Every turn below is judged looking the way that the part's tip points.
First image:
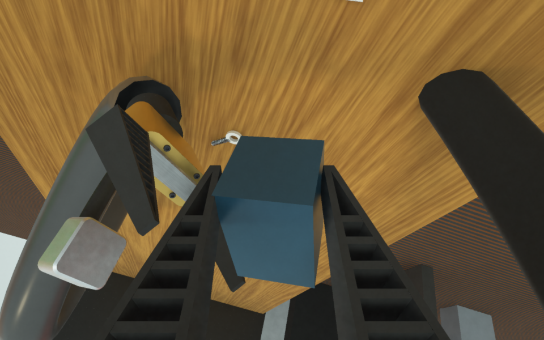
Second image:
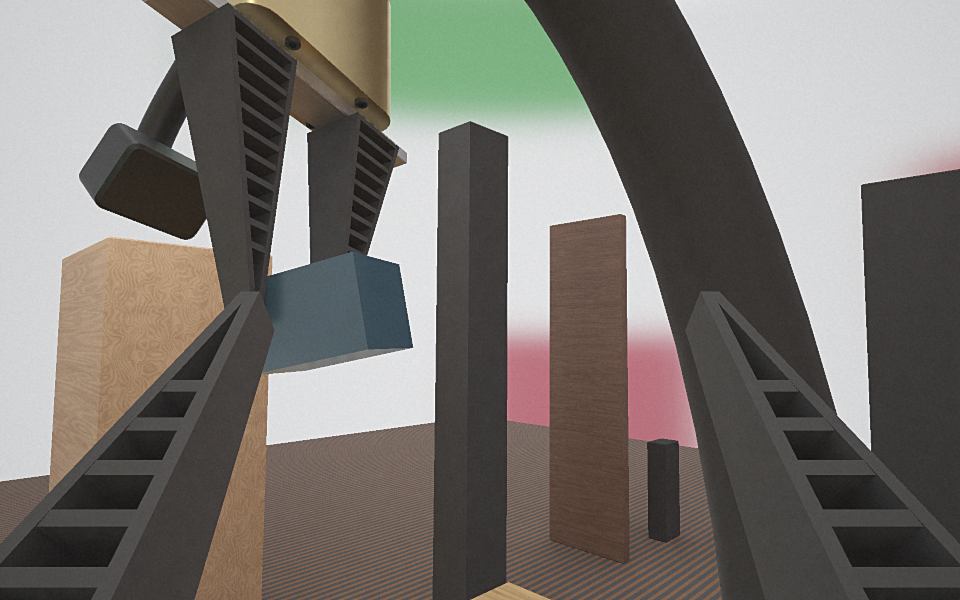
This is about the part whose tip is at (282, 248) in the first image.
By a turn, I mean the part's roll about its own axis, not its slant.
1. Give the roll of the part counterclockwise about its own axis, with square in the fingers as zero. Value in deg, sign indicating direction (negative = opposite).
-13
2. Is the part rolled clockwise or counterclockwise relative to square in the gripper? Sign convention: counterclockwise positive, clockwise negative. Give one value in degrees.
-13
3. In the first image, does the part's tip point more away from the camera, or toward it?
away
